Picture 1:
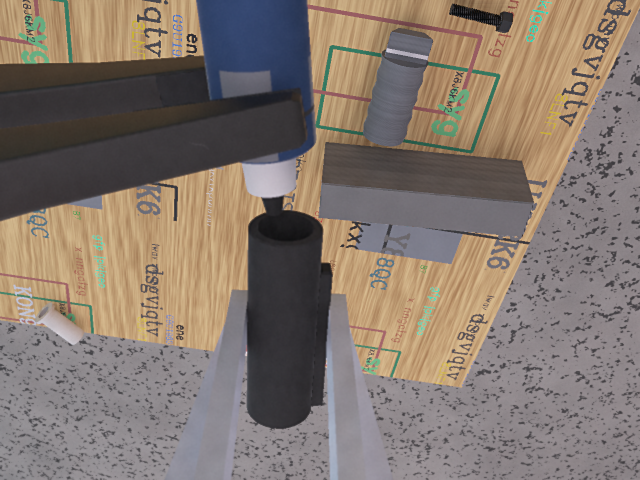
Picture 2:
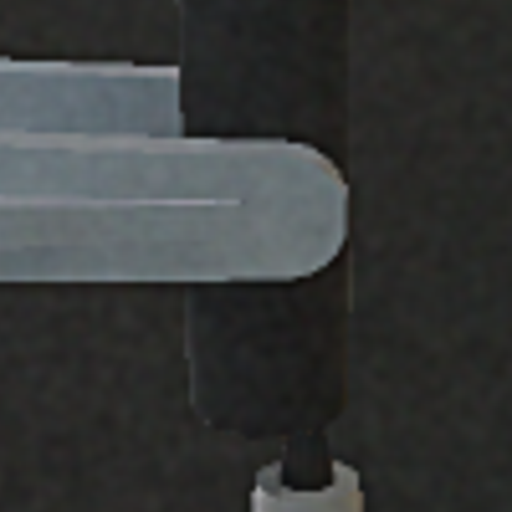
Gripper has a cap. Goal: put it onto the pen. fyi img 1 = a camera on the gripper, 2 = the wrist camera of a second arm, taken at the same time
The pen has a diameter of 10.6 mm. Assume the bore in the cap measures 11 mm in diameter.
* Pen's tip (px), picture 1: [274, 212]
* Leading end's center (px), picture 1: [285, 227]
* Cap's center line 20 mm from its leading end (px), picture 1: [282, 310]
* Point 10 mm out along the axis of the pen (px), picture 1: [278, 255]
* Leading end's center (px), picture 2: [268, 399]
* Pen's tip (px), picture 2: [307, 424]
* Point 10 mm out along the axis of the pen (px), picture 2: [307, 322]
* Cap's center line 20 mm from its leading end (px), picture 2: [266, 200]
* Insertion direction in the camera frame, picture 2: [0.00, 1.00, 0.08]
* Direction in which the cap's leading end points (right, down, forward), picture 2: [0.00, 0.98, 0.20]
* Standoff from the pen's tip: 1.5 mm
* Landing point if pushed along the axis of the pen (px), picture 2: [269, 414]
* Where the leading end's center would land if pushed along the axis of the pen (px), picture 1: [285, 220]

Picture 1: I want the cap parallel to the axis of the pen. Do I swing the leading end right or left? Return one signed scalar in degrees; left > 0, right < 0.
+7

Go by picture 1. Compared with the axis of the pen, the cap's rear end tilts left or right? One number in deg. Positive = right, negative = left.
-7

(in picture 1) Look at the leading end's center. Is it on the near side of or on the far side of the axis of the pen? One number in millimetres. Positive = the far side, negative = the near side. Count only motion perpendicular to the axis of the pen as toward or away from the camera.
-3.7

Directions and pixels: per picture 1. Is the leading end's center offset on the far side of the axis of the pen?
No

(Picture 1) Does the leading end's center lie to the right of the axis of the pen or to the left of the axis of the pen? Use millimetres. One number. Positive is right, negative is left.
+1.9

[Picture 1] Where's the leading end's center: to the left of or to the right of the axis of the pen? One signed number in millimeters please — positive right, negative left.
+1.9

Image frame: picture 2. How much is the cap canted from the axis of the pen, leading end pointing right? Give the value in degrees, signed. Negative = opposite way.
0
